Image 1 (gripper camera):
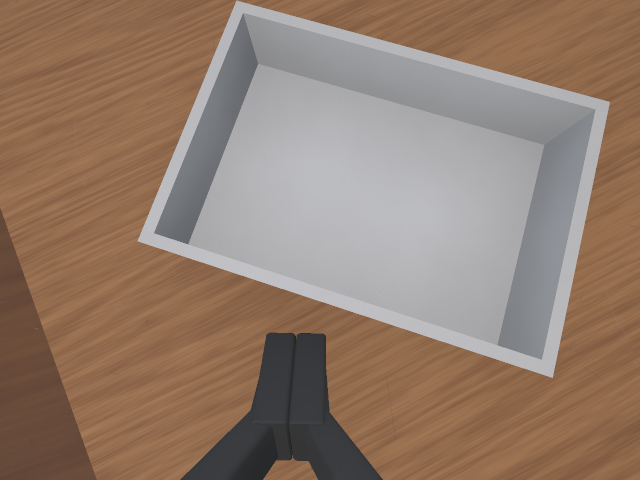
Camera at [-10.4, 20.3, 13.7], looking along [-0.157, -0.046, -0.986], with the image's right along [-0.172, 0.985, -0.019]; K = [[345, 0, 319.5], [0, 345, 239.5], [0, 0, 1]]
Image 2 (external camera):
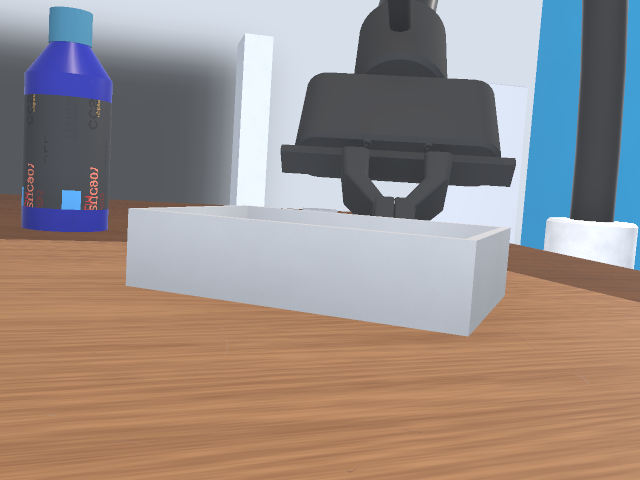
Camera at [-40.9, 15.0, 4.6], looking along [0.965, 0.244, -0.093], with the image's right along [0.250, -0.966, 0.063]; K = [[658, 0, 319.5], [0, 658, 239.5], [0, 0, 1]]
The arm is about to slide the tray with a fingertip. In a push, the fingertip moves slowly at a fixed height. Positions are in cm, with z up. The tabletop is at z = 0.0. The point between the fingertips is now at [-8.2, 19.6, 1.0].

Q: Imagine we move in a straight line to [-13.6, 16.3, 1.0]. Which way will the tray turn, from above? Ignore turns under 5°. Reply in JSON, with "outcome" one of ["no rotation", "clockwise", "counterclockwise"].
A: {"outcome": "clockwise"}
